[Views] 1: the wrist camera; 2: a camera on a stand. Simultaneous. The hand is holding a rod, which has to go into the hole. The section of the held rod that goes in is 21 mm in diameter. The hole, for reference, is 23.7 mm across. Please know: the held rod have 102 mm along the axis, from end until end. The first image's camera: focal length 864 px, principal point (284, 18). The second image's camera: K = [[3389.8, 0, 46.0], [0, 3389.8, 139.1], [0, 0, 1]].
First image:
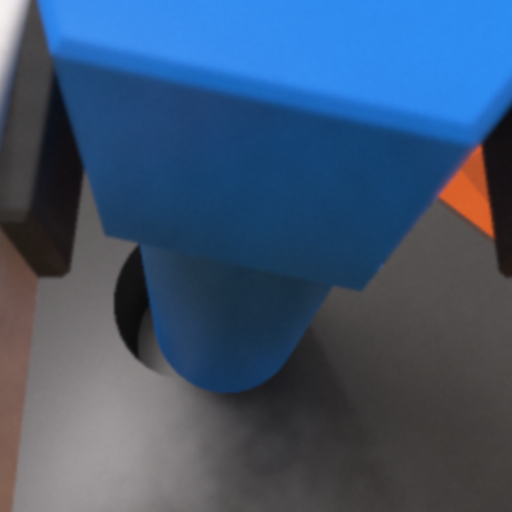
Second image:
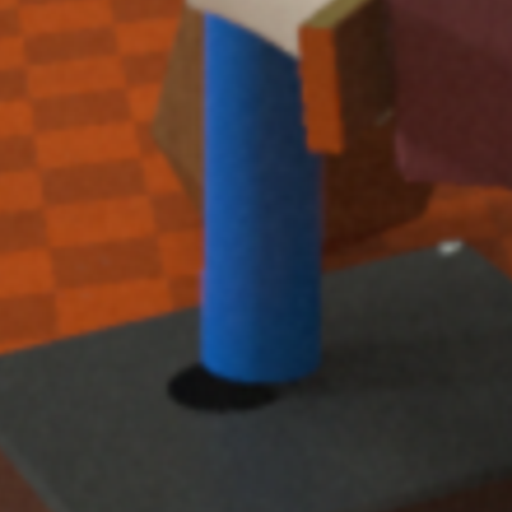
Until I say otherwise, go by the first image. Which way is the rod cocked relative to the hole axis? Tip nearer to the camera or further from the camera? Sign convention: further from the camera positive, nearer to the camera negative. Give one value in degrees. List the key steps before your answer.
Tip at (227, 313)
50 mm back along its center line: (249, 205)
If it were straight, that would be at (198, 173)
The difference has a component of 43.3 px nearer to the camera
At about 9.9 px/mm, that's 43.3 / 9.9 = 4.4 mm
Its top leans asin(4.4 / 50) = 5° that way, so its tip points further from the camera
Final answer: 5
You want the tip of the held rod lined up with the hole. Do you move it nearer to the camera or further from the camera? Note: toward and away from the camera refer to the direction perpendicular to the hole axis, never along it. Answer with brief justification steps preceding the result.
The first image: tip at (227, 313), hole at (193, 295)
The second image: tip at (261, 360), hole at (232, 383)
Let g be the gap along the axis, d the offset away from the first image's camera, and s the offset to the right in the first image
s ≈ 4.1 mm
In the first image it looks -4.1 mm out along the axis: 0.29 g + 0.96 d - 0.05 s = -4.1
In the second image it looks 3.7 mm out along the axis: 0.9 g + 0.09 d + 0.42 s = 3.7
Solving: g = 2.7 mm, d = -4.9 mm
Final answer: Further
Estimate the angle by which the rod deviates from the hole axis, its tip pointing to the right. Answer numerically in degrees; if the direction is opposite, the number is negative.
-4
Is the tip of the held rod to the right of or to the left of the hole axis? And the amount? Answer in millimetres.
4.1 mm right
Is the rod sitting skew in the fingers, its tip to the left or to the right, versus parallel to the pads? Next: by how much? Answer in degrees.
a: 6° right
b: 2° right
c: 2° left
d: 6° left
d
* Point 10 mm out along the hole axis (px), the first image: (187, 274)
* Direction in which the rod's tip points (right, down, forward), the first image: [-0.10, 0.50, 0.86]
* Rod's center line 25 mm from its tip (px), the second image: (263, 228)
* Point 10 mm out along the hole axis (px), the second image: (227, 333)
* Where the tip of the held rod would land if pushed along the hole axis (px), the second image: (263, 373)
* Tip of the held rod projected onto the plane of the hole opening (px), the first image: (228, 318)
